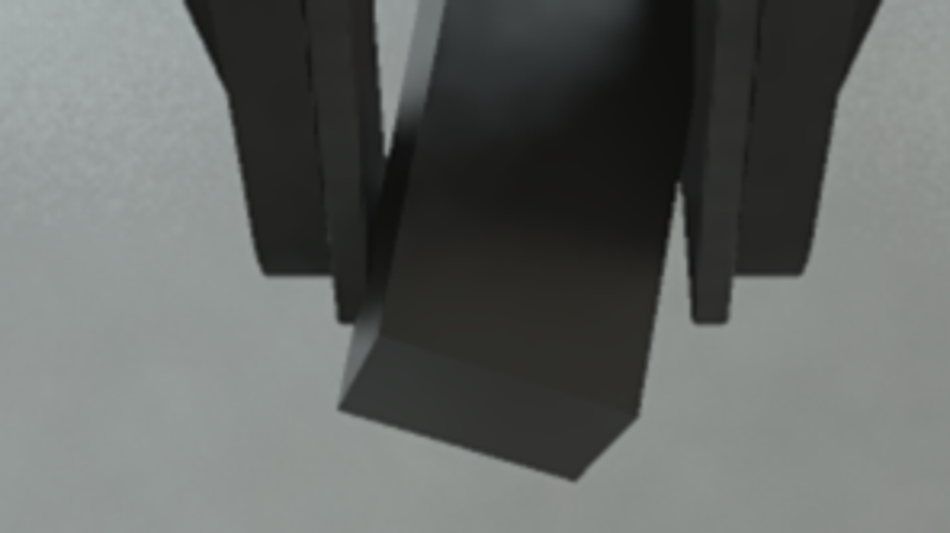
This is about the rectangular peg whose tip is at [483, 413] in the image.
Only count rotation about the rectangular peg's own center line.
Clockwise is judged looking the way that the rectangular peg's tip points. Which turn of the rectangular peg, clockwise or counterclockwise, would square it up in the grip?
clockwise

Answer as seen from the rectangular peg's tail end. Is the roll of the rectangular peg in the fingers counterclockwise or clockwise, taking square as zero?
counterclockwise

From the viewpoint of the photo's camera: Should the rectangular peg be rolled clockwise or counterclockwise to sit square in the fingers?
counterclockwise

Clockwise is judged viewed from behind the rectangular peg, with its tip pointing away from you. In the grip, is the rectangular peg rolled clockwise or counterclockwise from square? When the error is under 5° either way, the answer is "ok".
counterclockwise
